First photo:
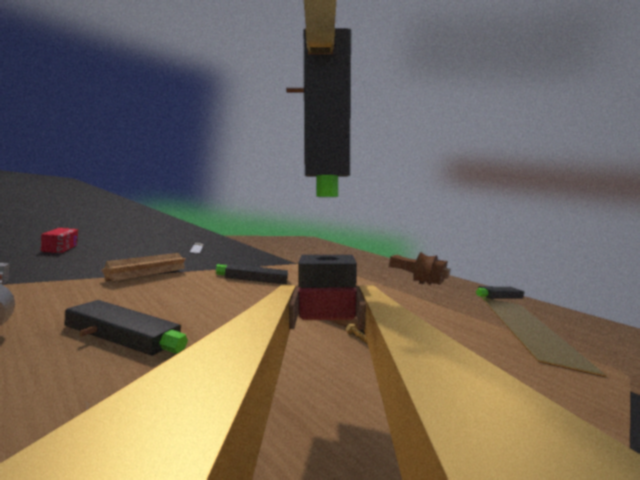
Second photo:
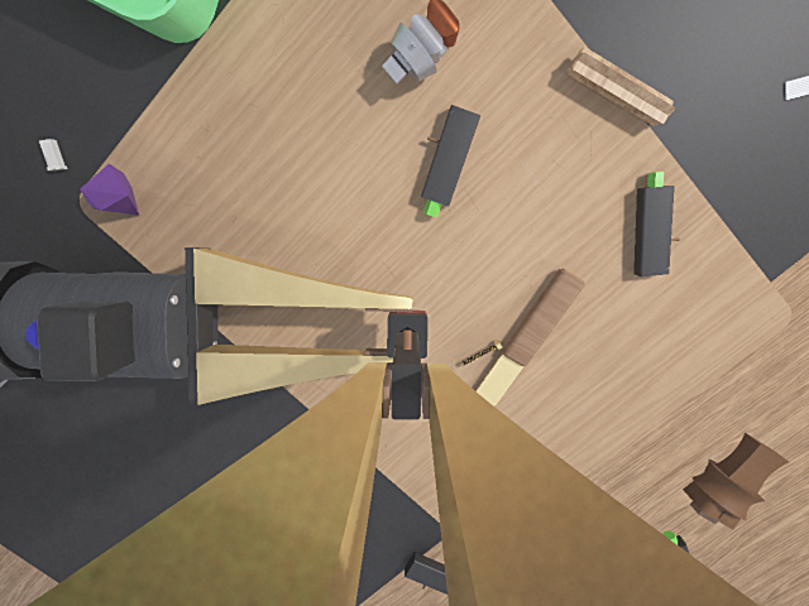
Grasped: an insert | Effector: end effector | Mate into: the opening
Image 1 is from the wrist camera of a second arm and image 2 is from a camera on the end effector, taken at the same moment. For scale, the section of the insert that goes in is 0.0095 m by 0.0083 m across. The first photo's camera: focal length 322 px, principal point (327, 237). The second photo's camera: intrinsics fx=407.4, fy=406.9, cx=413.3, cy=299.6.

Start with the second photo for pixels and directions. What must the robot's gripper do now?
It's lined up and straight, so push it straight in.
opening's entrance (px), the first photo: (327, 258)
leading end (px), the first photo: (327, 197)
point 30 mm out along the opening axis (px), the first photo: (327, 188)
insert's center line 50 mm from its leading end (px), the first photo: (327, 73)
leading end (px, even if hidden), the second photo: (407, 347)
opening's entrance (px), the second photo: (407, 336)
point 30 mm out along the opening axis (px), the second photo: (407, 349)
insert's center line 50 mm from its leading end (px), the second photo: (406, 378)
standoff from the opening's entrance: 26 mm
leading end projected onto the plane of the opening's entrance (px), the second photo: (407, 336)
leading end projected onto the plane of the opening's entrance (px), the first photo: (327, 258)
